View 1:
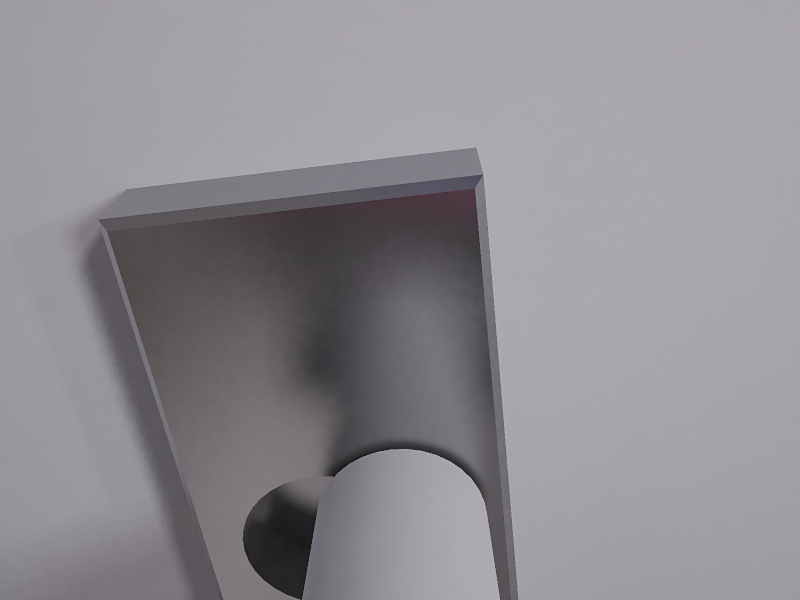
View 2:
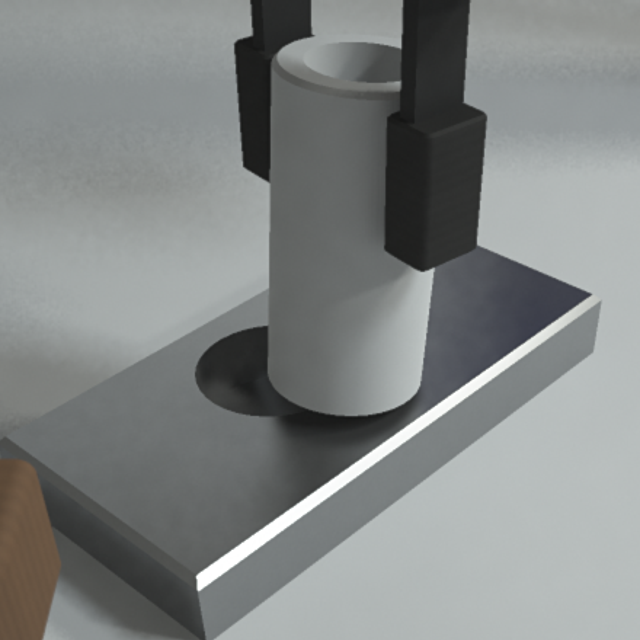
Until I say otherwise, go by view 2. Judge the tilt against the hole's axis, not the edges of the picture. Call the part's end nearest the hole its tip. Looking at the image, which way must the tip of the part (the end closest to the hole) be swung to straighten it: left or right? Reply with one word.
right

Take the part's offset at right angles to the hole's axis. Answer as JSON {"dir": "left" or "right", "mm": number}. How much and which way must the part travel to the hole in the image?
{"dir": "left", "mm": 14.0}

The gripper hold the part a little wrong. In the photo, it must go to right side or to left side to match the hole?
Left side

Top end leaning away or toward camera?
away

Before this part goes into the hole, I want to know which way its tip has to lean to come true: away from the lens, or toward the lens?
Away from the lens

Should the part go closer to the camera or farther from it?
Farther

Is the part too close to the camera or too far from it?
Too close
